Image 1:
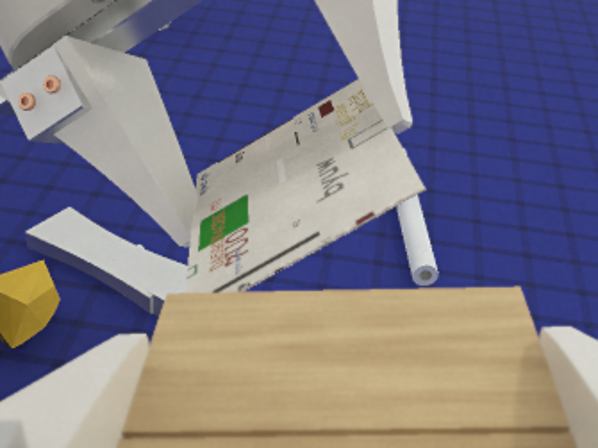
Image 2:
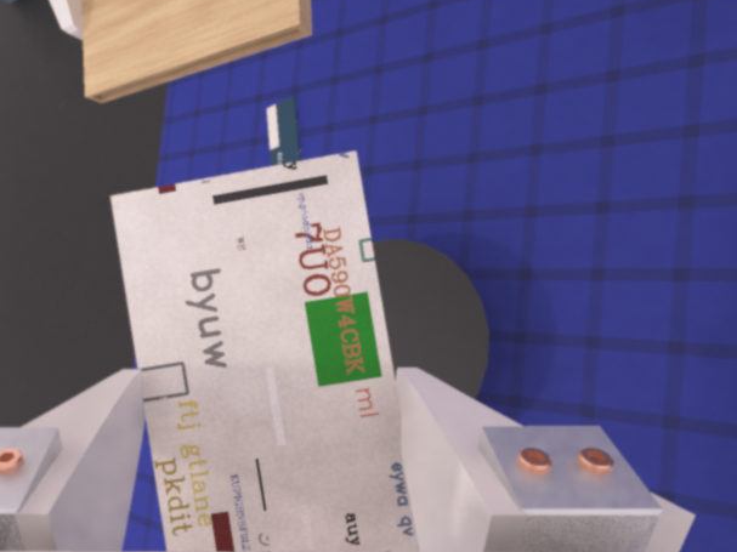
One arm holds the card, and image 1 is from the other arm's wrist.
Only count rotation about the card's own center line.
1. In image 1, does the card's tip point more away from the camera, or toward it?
toward

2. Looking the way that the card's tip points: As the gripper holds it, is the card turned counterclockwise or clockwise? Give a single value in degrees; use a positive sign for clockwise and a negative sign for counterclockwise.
-3
